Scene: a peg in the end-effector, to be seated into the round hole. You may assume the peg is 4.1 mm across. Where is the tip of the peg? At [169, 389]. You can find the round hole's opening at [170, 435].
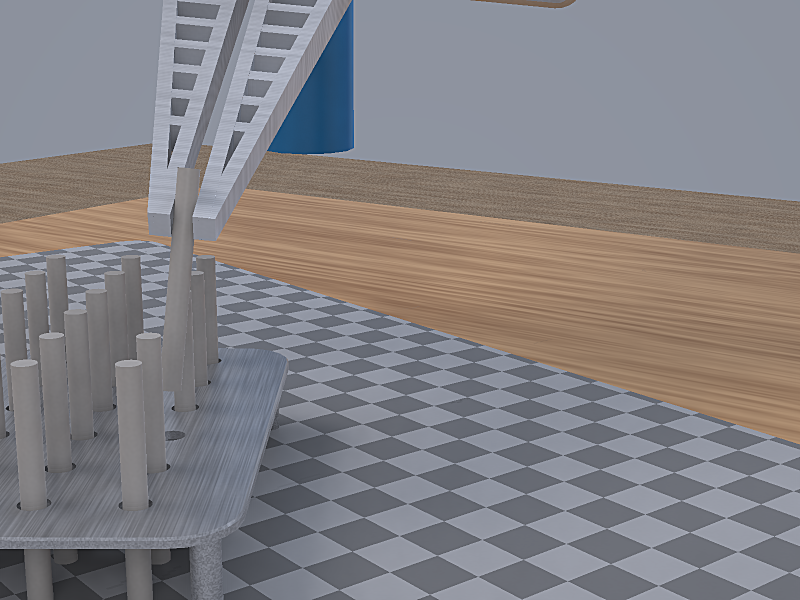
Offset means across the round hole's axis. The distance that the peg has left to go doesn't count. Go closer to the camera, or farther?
Closer.
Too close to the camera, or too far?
Too far.
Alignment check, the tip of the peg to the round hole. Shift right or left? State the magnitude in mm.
0.2 mm left
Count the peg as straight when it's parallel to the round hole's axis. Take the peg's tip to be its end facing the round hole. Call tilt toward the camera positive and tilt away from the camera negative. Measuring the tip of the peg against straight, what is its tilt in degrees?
+9°
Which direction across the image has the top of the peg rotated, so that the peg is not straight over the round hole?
Right
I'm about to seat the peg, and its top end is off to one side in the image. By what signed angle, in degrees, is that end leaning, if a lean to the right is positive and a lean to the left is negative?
7°
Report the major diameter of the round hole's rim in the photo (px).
30
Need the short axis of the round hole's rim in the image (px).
10
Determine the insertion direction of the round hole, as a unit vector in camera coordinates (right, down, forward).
[0.00, 0.97, 0.24]
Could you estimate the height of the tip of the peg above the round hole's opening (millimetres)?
8.6
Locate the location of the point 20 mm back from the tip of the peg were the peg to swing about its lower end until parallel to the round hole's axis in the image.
[165, 284]
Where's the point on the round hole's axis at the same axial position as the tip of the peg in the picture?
[168, 391]
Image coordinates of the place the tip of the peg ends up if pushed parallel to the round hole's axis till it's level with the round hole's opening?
[171, 433]
